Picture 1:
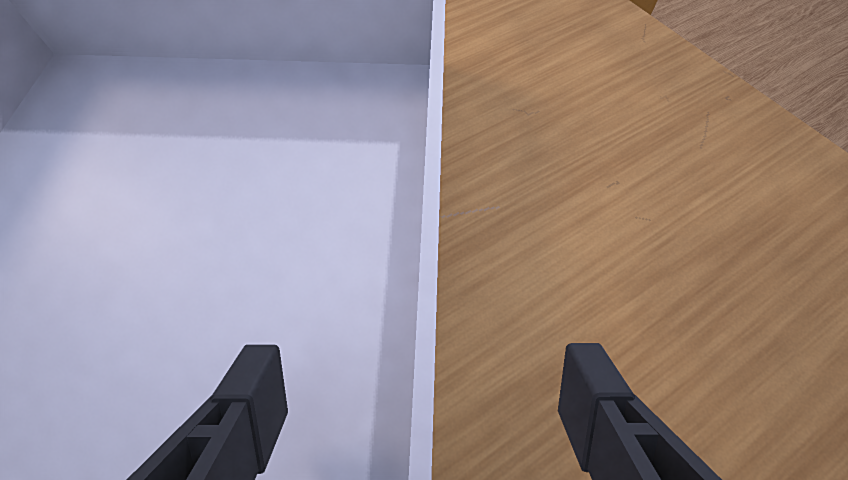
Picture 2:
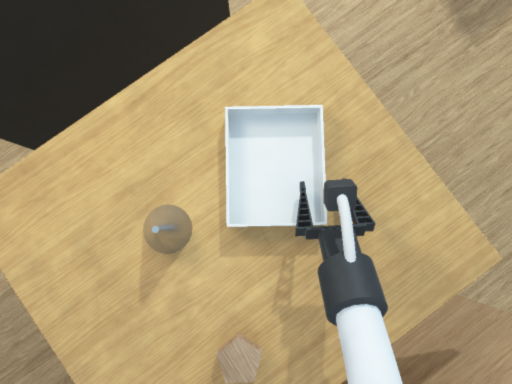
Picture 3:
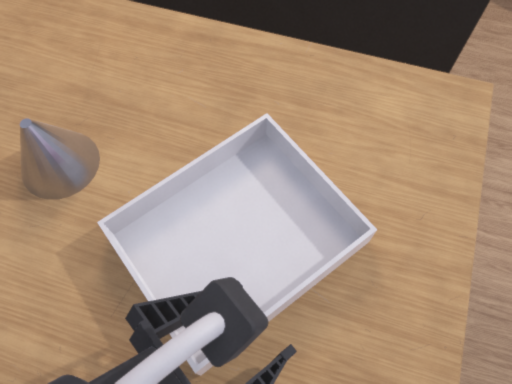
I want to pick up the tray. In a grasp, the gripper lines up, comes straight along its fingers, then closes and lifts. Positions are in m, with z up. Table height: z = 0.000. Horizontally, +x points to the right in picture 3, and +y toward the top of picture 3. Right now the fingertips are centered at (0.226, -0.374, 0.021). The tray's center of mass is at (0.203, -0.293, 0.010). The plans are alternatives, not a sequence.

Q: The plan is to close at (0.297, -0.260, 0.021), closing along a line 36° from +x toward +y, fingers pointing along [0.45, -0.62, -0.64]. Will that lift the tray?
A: Yes.

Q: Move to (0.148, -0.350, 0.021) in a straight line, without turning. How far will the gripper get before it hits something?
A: About 0.035 m

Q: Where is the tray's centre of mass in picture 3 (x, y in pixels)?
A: (237, 235)
